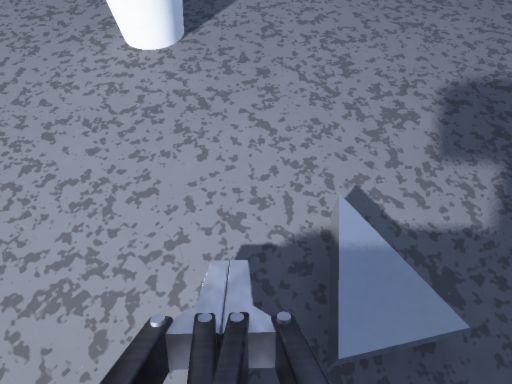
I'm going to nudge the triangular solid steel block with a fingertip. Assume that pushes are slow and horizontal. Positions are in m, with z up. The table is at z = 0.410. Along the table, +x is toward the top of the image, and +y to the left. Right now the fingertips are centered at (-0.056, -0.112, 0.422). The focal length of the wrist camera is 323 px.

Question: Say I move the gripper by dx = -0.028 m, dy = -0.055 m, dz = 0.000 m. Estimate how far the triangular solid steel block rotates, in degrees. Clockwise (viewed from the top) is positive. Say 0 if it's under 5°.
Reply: -34
